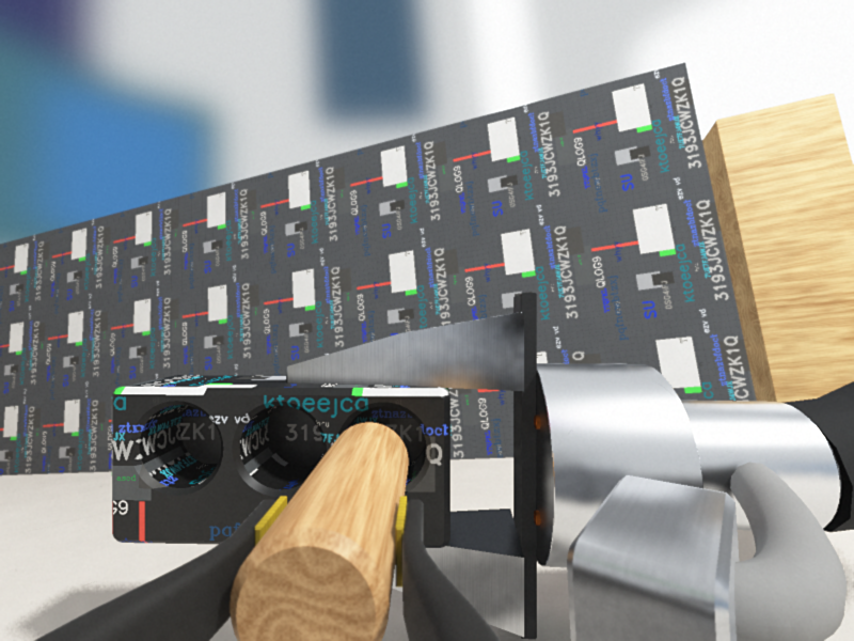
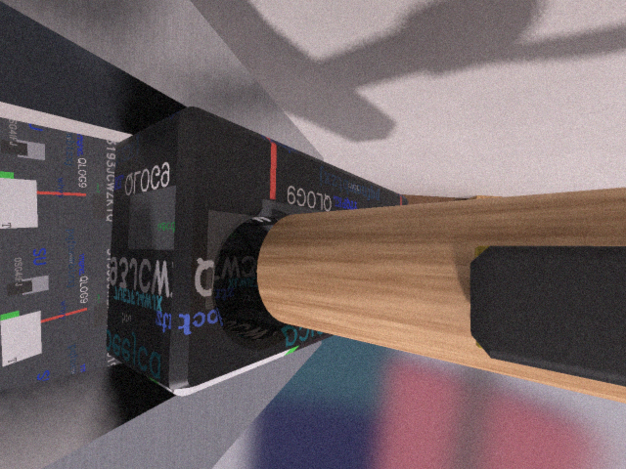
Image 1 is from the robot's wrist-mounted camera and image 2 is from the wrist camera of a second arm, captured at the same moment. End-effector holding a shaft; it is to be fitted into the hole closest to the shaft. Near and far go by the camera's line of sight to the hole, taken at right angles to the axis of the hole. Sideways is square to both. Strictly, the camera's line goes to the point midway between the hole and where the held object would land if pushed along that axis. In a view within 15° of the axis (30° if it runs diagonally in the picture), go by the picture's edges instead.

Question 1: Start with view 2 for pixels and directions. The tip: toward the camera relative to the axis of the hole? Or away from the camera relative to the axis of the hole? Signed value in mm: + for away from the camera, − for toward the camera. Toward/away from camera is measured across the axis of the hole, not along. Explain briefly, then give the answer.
View 2: tip at [292, 267], hole at [271, 277]
View 1: tip at [369, 459], hole at [383, 450]
Let g be the gap along the axis, d the offset away from view 2's camera, and s the offset downward in view 2
s ≈ -2.8 mm
In view 2 it looks 5.0 mm out along the axis: 0.71 g + 0.7 d + 0.02 s = 5.0
In view 1 it looks -3.1 mm across the axis (right is positive): -0.96 d - 0.29 s = -3.1
Solving: g = 3.1 mm, d = 4.1 mm
So: 4.1

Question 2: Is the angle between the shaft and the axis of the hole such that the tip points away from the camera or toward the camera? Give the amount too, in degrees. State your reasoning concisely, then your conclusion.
Tip at [292, 267]
30 mm back along its center line: [409, 276]
If it were straight, that would be at [411, 275]
The difference has a component of 1.6 px toward the camera
At about 1.79 px/mm, that's 1.6 / 1.79 = 0.9 mm
Its rear end leans asin(0.9 / 30) = 2° that way, so its tip points away from the camera
So: away, 2 degrees
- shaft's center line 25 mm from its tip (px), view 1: [357, 490]
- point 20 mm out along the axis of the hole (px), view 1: [374, 471]
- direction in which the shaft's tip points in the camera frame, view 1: [0.00, 0.00, 1.00]
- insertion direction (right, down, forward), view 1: [0.03, 0.00, 1.00]
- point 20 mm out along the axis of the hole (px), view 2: [340, 284]
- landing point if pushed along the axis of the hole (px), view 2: [283, 267]
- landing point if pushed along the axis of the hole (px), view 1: [371, 456]

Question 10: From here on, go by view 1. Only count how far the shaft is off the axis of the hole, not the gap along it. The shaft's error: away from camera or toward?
Away from the camera.

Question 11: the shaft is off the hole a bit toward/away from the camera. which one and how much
away, 3.9 mm
